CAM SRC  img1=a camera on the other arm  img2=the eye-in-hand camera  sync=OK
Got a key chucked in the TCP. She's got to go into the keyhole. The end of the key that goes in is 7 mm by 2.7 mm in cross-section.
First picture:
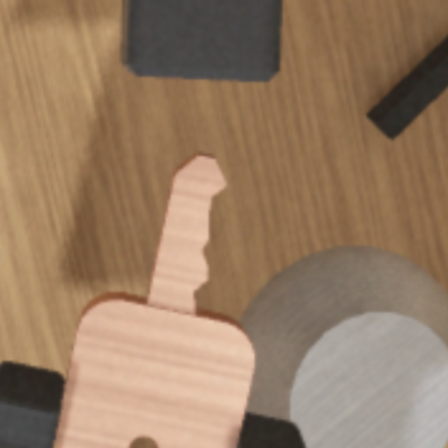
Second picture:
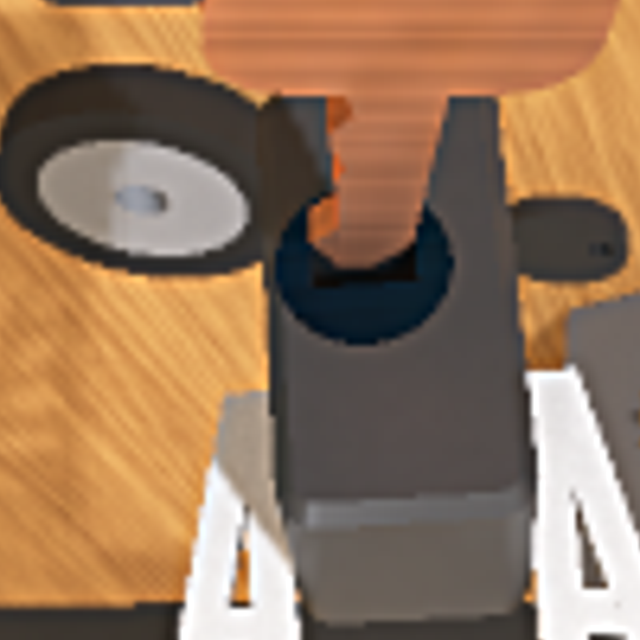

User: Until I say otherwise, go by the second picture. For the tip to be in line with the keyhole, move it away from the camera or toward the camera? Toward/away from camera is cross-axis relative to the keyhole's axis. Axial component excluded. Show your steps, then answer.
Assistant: The second picture: tip at (354, 249), keyhole at (363, 263)
The first picture: tip at (206, 155), keyhole at (203, 76)
Let g be the gap along the axis, d the offset away from the second picture's camera, and s the offset to the right in the second picture
s ≈ -0.5 mm
In the second picture it looks 1.0 mm out along the axis: 0.43 g + 0.9 d = 1.0
In the first picture it looks 10.1 mm out along the axis: 1.0 g - 0.02 d = 10.1
Solving: g = 10.0 mm, d = -3.7 mm
Answer: away
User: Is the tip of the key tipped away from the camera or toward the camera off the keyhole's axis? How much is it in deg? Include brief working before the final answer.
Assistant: Tip at (354, 249)
20 mm back along its center line: (389, 73)
If it were straight, that would be at (337, 104)
The difference has a component of 27.5 px away from the camera
At about 14.38 px/mm, that's 27.5 / 14.38 = 1.9 mm
Its back end leans asin(1.9 / 20) = 5° that way, so its tip points toward the camera
Answer: toward, 5°
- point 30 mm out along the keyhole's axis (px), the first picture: (194, 305)
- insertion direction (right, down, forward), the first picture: [0.05, -1.00, 0.05]
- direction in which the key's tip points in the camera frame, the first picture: [0.21, -0.98, -0.05]
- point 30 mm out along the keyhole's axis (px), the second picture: (339, 51)
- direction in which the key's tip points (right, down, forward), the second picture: [0.00, 0.54, 0.84]
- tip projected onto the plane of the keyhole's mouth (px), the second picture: (361, 309)
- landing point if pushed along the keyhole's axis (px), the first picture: (209, 77)
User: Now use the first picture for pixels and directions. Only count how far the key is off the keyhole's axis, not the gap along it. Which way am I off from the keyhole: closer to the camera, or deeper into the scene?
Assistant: Closer to the camera.
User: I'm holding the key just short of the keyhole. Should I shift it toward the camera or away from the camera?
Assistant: I should shift it away from the camera.
